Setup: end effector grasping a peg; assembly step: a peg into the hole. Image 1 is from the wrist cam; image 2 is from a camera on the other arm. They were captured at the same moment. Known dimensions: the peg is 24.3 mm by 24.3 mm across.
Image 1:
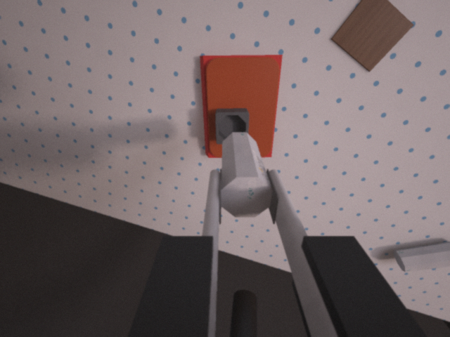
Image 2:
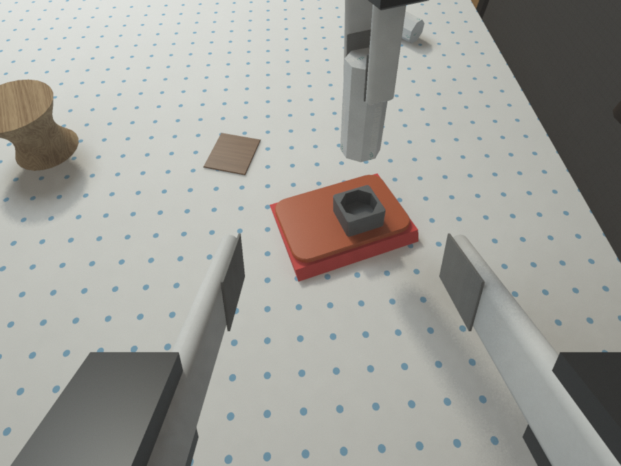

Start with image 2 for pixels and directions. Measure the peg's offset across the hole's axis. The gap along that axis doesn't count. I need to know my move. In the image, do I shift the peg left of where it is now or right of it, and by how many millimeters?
Right of it, 1.7 mm

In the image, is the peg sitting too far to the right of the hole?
No

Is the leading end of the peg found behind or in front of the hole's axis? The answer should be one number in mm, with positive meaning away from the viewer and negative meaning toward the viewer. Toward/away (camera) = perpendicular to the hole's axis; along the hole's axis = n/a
3.1

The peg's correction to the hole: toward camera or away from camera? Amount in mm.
Toward camera, 3.1 mm.
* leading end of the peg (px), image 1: (239, 148)
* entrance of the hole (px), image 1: (232, 128)
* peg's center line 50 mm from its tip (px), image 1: (244, 187)
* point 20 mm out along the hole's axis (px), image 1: (232, 136)
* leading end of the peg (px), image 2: (360, 149)
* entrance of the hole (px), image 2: (358, 202)
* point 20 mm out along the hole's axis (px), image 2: (360, 183)
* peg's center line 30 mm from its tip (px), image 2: (364, 108)
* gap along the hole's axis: 47.3 mm
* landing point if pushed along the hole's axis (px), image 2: (356, 199)
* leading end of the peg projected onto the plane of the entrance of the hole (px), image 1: (235, 128)
